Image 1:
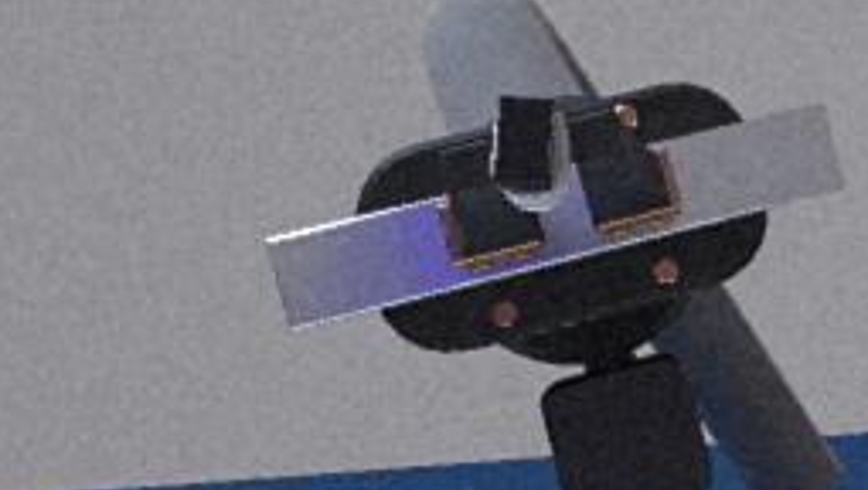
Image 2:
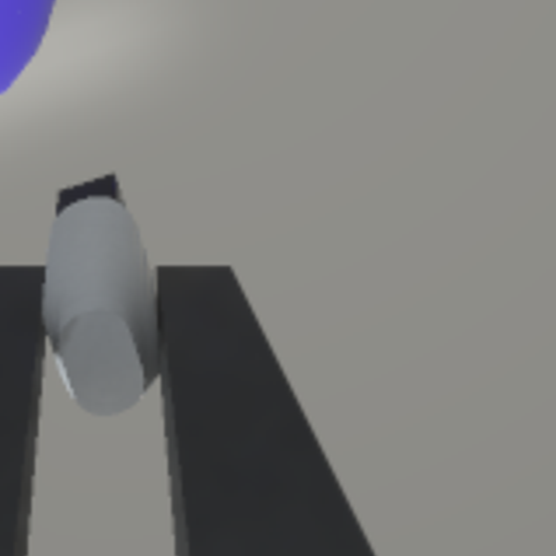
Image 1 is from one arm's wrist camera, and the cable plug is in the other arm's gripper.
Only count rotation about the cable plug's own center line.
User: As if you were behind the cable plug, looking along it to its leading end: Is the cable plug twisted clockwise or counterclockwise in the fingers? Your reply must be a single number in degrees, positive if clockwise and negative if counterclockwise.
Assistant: -18
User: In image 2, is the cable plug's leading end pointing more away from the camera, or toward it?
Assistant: Away
